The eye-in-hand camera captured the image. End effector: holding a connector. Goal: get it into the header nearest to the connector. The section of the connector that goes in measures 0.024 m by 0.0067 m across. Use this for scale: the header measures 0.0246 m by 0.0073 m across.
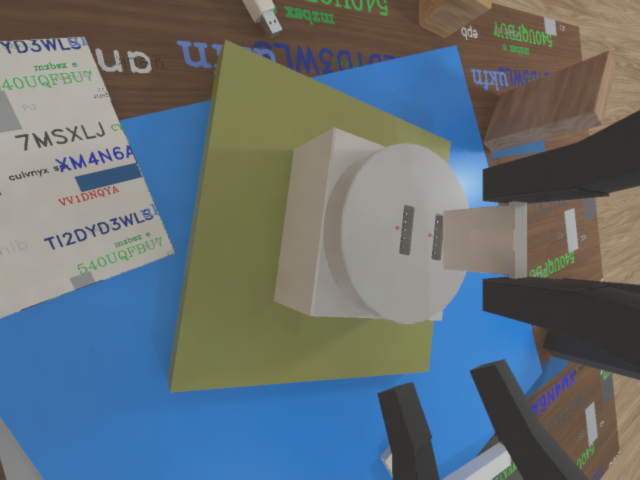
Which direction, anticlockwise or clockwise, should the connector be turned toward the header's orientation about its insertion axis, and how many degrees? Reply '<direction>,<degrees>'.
clockwise,8
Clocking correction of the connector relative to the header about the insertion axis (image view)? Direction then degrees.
CW 8 deg
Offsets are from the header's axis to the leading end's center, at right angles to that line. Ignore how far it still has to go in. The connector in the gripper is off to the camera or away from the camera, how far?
To the camera, 5 mm.
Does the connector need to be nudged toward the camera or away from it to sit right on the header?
Away from it
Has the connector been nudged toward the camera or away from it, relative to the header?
Toward it
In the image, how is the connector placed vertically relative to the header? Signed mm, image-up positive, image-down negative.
-5 mm
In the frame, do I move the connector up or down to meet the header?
up
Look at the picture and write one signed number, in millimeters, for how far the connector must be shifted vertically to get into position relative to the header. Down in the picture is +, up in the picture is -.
-5 mm
